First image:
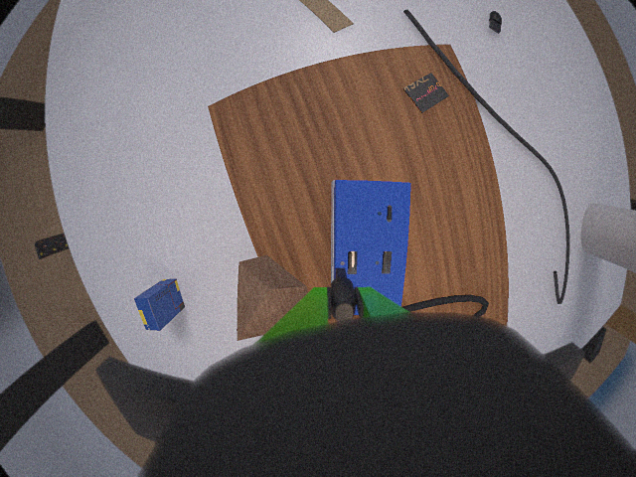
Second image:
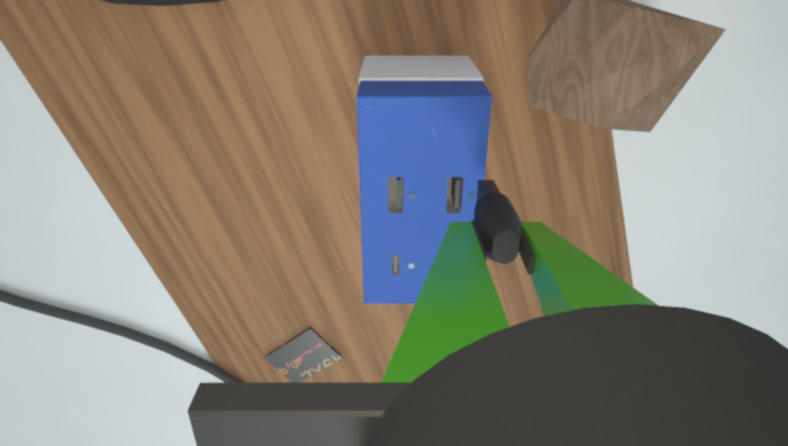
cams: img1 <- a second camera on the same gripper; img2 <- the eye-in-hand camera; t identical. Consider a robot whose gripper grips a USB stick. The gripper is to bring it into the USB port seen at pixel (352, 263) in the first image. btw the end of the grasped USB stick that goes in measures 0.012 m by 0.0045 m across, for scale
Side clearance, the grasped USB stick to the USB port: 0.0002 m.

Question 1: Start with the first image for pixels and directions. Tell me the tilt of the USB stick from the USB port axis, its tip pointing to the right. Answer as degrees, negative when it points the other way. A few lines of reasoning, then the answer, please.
Tip at [340, 279]
20 mm back along its center line: [342, 300]
If it were straight, that would be at [343, 297]
The difference has a component of 1.3 px to the left
At about 2.52 px/mm, that's 1.3 / 2.52 = 0.5 mm
Its back end leans asin(0.5 / 20) = 1° that way, so its tip points to the right
Answer: 1
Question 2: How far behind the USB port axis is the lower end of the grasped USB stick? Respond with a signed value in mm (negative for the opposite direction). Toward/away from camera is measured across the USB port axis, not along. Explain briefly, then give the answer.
The first image: tip at [340, 279], USB port at [352, 263]
The second image: tip at [484, 199], USB port at [454, 195]
Let g be the gap along the axis, d the offset away from the first image's camera, and s the offset to the right in the first image
s ≈ -7.9 mm
In the first image it looks 5.2 mm out along the axis: 0.32 g + 0.94 d + 0.09 s = 5.2
In the second image it looks 3.0 mm out along the axis: 0.44 g - 0.9 d = 3.0
Solving: g = 11.6 mm, d = 2.3 mm
Answer: 2.3
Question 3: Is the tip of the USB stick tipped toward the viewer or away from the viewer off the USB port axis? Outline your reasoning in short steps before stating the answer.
If it were straight, the USB stick would be seen about 22° from end-on
It's seen about 25° from end-on
Its back end leans 25 - 22 = 3° away from the viewer, so its tip points toward the viewer
Answer: Toward
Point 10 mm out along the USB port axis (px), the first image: [354, 269]
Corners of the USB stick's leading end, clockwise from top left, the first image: [335, 267], [345, 267], [344, 290], [335, 290]
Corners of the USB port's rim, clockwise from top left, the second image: [447, 177], [463, 177], [461, 213], [445, 213]
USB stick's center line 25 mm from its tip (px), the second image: [501, 238]
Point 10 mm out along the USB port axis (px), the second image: [458, 210]
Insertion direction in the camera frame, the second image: [0.00, -0.47, 0.88]
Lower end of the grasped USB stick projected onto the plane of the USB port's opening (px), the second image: [478, 182]
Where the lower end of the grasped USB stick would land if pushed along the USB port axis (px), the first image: [338, 271]
